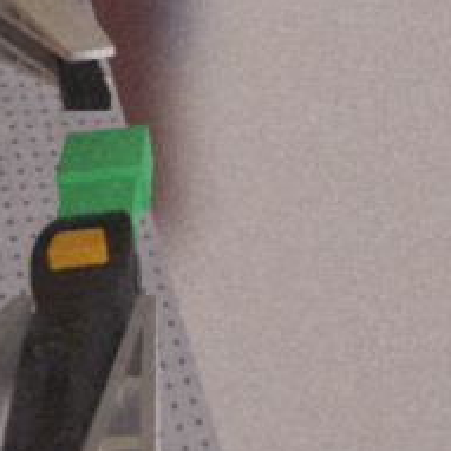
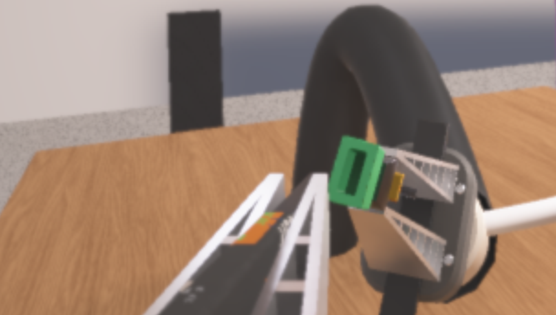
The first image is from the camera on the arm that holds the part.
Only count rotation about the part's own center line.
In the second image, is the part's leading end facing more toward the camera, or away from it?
toward
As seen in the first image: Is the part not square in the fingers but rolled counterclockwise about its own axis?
yes
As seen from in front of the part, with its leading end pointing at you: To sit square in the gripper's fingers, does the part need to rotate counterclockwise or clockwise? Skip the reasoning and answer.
counterclockwise
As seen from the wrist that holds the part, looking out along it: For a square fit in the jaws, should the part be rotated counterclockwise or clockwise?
clockwise
